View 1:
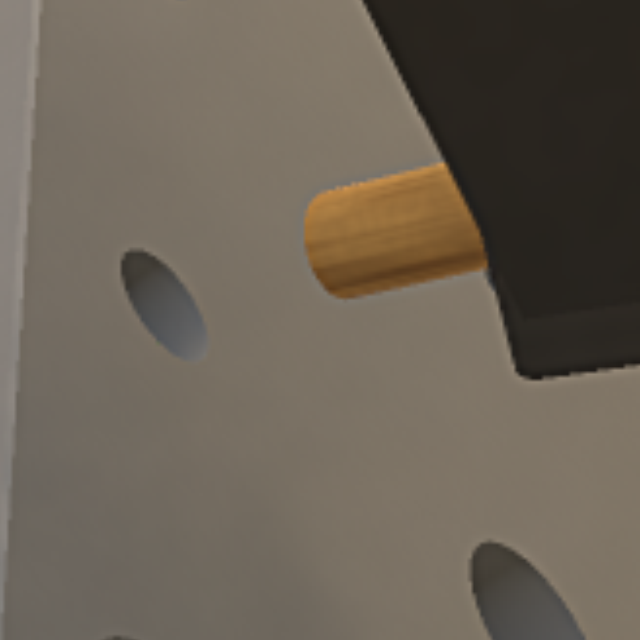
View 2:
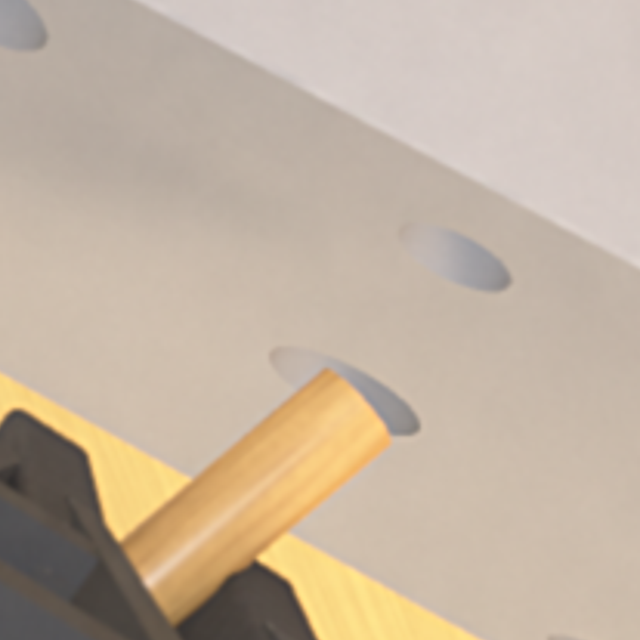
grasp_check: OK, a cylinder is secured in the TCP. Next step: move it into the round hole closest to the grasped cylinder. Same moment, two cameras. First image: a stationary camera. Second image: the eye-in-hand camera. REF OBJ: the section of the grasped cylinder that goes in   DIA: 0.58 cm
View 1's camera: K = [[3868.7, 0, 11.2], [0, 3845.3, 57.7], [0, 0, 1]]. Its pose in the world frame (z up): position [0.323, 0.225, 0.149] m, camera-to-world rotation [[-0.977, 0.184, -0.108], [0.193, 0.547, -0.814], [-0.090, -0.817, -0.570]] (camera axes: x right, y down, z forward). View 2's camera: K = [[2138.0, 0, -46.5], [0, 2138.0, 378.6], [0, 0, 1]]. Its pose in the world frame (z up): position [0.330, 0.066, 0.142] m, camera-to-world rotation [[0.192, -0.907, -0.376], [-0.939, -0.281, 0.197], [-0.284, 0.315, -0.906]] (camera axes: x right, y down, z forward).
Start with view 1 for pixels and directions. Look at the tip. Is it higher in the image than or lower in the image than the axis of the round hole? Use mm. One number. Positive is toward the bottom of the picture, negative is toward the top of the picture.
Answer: +2.5
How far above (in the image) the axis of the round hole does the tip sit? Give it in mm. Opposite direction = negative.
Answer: -2.5
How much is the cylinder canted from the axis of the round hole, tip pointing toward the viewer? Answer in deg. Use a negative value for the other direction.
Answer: -14
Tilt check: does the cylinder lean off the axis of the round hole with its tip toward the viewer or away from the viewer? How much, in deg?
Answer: Away, 14 degrees
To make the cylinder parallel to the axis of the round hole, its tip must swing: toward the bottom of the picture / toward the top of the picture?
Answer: Down
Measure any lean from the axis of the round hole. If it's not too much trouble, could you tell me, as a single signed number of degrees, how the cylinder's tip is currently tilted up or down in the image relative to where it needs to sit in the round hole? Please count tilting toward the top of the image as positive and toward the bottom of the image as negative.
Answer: +17°
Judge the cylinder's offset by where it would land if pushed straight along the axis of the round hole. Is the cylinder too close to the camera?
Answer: No.
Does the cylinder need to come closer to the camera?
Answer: Yes.
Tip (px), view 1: [337, 245]
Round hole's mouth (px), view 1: [165, 305]
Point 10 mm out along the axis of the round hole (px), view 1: [307, 208]
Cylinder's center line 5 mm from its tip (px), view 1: [415, 227]
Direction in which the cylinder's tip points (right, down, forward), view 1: [-0.75, 0.22, 0.62]
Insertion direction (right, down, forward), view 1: [-0.73, 0.54, 0.42]
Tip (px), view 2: [357, 406]
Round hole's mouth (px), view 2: [454, 257]
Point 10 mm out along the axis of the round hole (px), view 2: [376, 403]
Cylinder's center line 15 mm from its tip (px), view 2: [159, 573]
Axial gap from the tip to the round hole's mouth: 9.9 mm
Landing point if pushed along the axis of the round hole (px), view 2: [433, 265]
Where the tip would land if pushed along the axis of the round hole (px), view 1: [195, 340]
